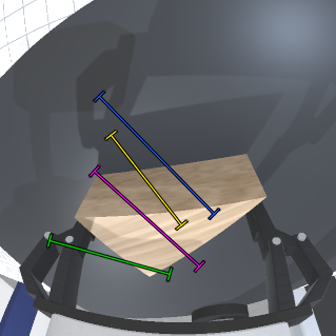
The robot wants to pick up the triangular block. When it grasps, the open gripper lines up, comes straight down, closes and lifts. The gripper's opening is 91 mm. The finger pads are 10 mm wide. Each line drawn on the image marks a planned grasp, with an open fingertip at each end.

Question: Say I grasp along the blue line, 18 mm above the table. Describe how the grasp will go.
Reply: It's held firmly, and lifts cleanly.
